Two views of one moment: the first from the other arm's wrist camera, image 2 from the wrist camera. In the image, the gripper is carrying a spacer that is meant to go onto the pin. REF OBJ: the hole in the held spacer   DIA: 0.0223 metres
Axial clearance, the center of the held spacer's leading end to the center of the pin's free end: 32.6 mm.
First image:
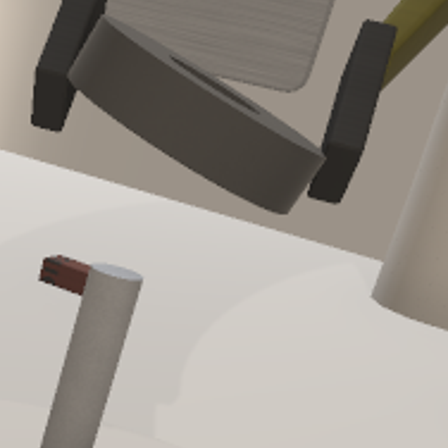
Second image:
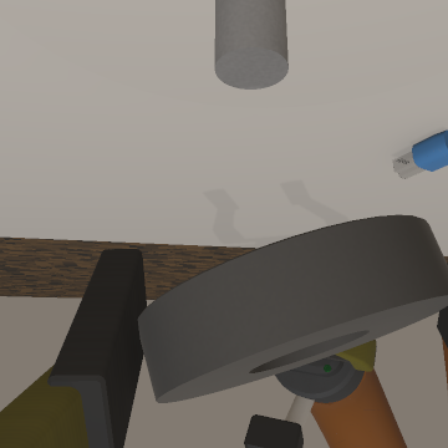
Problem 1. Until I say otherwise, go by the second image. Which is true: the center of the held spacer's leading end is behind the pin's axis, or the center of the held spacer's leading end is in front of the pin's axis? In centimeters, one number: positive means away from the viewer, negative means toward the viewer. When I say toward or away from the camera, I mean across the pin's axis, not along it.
1.9

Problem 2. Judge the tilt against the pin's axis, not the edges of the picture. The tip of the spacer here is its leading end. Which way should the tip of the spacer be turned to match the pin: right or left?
Right

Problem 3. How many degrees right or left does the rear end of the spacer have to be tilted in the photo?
17° left.
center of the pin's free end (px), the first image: (117, 271)
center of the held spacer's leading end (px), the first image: (177, 143)
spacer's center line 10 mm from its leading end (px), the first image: (205, 100)
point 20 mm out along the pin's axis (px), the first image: (142, 186)
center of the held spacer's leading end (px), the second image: (284, 281)
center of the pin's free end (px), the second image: (251, 69)
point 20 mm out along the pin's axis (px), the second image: (253, 177)
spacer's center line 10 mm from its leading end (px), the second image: (302, 333)
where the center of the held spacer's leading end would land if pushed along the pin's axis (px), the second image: (278, 122)
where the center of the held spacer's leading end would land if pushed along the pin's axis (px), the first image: (133, 293)

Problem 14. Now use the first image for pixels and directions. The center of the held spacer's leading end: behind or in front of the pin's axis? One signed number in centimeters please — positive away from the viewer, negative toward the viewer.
-1.9

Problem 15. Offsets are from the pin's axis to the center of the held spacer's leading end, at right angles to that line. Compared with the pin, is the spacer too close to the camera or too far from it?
Too close
